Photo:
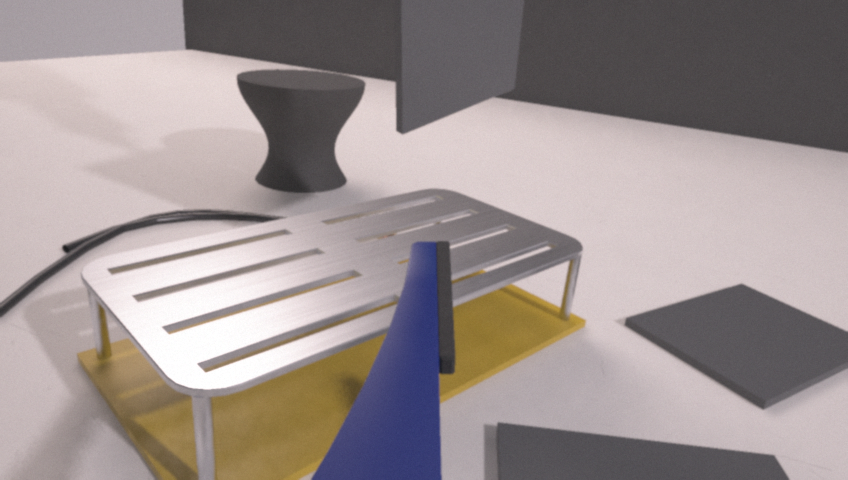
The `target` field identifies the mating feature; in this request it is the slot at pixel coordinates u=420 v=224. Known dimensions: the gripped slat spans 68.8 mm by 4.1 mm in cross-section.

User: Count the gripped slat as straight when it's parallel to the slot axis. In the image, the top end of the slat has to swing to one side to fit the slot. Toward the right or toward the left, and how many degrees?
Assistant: Toward the right, 3°
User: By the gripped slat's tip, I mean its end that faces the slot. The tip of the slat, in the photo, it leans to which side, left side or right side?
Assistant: right
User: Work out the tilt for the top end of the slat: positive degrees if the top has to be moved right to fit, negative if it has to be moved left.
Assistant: +3°
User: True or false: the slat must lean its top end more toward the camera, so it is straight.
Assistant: False
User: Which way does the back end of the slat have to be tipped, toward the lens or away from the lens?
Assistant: Away from the lens
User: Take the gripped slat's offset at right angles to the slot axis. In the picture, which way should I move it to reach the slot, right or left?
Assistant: left
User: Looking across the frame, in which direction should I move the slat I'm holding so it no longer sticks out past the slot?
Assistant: To the left.
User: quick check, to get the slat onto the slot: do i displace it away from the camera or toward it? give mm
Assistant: toward the camera, 15.0 mm
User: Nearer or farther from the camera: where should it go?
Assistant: nearer
